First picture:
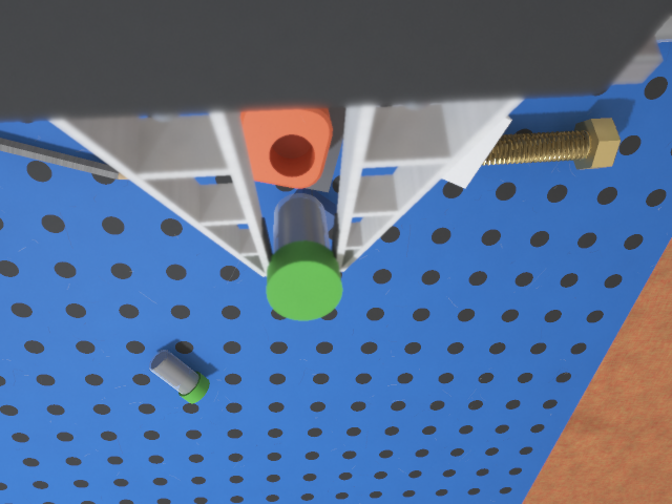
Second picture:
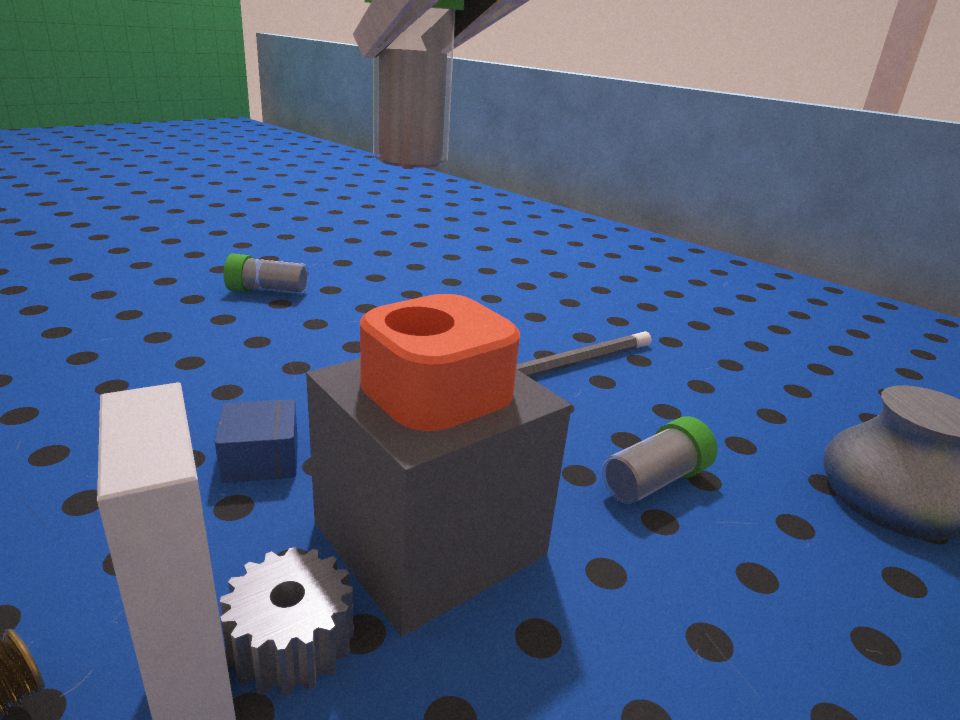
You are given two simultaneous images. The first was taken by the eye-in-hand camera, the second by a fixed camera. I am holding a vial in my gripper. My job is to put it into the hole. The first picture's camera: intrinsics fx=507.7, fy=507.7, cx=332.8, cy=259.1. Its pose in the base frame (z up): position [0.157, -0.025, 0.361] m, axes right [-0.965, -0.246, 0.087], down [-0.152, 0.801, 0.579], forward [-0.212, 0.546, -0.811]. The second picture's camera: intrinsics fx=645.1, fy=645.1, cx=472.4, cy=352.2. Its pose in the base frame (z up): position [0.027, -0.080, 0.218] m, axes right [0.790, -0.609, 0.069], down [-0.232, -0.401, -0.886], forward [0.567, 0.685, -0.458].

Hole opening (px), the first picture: (292, 156)
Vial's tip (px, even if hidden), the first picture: (299, 214)
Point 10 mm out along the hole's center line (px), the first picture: (292, 165)
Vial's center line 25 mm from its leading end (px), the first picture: (301, 248)
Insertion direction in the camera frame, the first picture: [-0.09, -0.58, 0.81]
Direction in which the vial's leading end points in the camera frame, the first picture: [-0.09, -0.58, 0.81]
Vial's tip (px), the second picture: (410, 160)
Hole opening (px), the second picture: (419, 320)
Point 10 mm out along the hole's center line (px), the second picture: (420, 291)
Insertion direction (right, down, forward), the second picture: [-0.07, 0.89, 0.46]
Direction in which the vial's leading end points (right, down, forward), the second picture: [-0.07, 0.89, 0.46]
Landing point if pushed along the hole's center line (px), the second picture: (406, 318)
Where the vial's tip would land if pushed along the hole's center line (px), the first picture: (296, 163)
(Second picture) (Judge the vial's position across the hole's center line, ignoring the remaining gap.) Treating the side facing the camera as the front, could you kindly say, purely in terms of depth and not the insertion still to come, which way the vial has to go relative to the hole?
Toward the front
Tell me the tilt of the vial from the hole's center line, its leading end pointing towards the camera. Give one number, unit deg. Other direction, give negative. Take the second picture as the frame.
0
